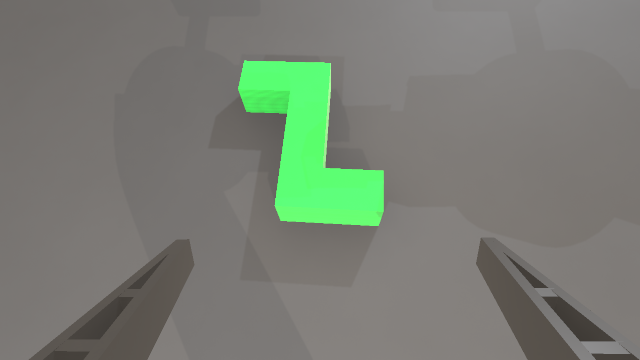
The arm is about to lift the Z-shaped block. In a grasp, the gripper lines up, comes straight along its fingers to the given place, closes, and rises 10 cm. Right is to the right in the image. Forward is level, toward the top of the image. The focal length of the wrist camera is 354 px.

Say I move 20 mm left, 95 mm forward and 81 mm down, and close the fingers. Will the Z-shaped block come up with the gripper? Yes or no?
No

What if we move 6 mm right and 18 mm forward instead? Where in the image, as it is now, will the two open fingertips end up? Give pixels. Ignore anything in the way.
(214, 204) and (484, 201)

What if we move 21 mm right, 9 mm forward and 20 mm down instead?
(262, 243) and (508, 241)

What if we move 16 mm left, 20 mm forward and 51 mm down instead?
(203, 239) and (399, 237)

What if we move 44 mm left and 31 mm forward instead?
(93, 174) and (345, 171)

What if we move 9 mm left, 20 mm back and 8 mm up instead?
(143, 309) and (470, 309)

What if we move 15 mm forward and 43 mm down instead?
(229, 244) and (438, 243)
